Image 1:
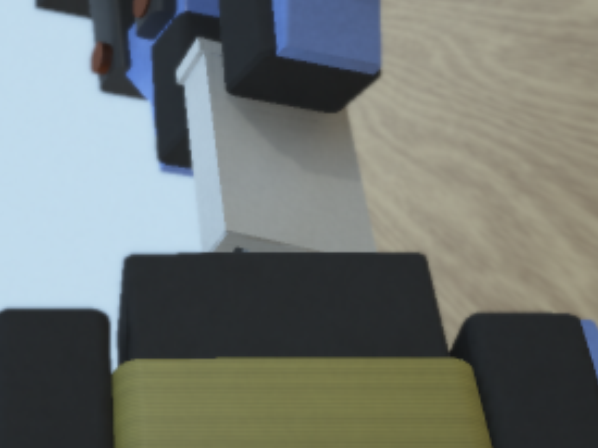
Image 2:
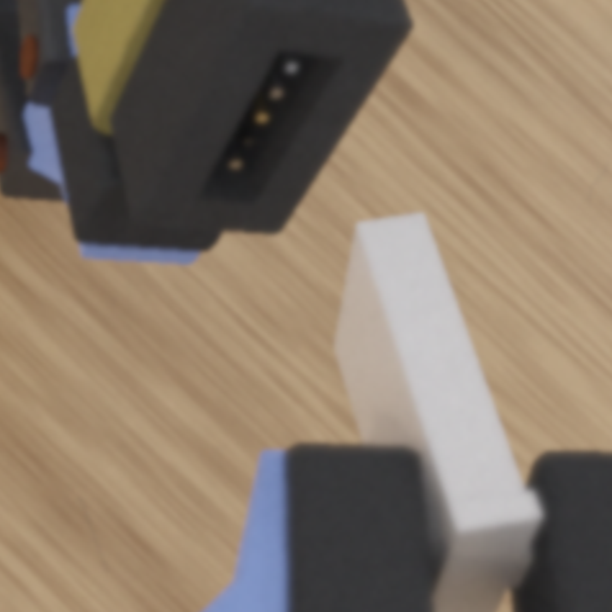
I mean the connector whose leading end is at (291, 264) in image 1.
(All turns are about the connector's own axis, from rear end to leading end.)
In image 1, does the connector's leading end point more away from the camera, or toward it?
Toward
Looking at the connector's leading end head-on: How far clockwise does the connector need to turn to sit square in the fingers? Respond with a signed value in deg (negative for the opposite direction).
1
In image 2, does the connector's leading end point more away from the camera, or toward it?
Away
